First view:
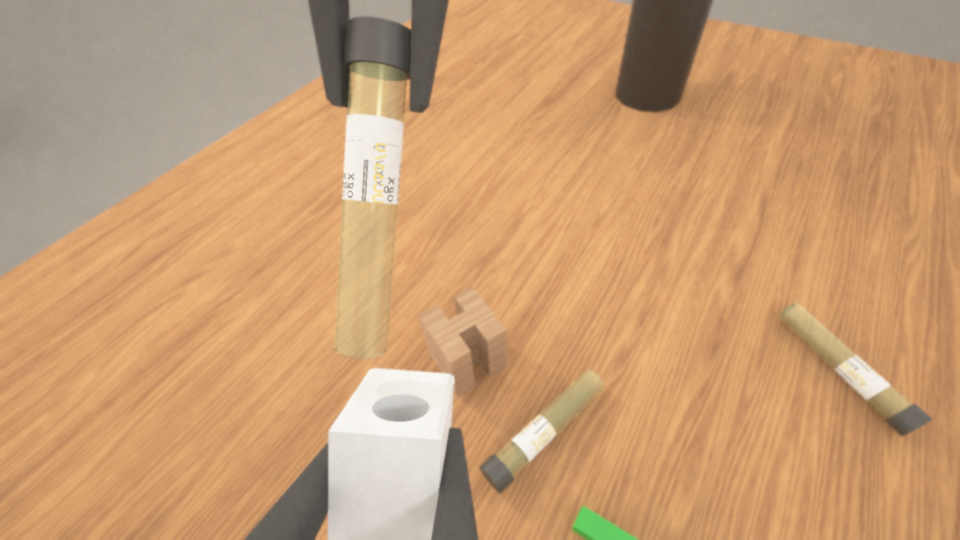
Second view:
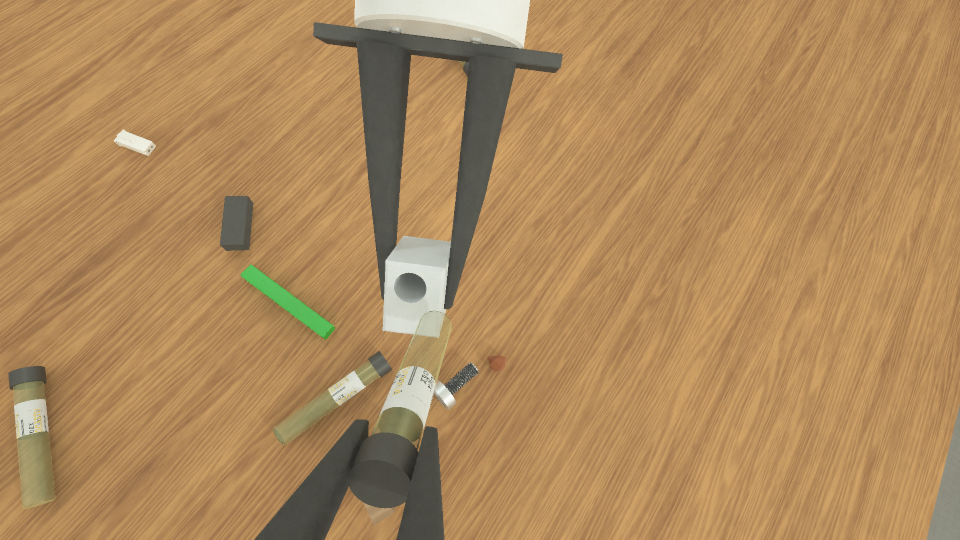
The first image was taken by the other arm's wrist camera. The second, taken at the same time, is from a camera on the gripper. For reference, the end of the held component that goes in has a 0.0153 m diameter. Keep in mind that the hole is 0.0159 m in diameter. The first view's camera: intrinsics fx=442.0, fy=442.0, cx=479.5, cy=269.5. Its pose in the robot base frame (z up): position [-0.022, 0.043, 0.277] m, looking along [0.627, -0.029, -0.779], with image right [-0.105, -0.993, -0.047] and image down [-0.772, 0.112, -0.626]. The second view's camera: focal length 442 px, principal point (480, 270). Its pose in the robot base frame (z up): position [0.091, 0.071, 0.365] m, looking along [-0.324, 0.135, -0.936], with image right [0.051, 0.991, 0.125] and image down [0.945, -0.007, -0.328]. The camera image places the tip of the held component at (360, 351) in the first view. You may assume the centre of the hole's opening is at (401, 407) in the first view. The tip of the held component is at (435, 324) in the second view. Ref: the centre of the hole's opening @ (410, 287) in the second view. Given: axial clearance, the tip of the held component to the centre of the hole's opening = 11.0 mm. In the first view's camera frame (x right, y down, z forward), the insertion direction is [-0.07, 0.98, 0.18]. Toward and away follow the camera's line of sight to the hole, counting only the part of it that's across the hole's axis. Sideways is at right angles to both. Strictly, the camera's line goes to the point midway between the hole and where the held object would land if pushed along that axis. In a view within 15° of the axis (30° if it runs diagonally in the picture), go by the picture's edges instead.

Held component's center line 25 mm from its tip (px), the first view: (366, 269)
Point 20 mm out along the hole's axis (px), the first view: (403, 339)
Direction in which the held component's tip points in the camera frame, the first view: [-0.10, 0.98, 0.15]
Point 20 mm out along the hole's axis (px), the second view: (401, 305)
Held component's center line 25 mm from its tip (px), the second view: (425, 353)
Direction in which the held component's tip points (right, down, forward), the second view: [0.08, -0.38, 0.92]
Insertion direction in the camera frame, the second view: [0.04, -0.36, 0.93]
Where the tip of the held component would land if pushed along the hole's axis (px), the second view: (438, 313)
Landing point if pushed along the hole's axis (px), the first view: (360, 384)

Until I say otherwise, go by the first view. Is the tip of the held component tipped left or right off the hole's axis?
Left

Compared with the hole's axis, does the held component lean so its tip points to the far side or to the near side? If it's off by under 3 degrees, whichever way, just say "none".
none

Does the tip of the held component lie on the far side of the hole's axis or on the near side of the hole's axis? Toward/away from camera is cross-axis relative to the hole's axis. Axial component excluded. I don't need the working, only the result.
Far side

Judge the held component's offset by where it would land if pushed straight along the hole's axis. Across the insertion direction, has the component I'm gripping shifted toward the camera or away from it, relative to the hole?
It has shifted away from the camera.

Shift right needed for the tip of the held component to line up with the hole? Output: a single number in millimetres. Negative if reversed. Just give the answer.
11.9

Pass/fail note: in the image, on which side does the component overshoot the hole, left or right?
Left

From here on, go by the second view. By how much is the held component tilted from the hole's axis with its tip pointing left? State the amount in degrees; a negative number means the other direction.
-1
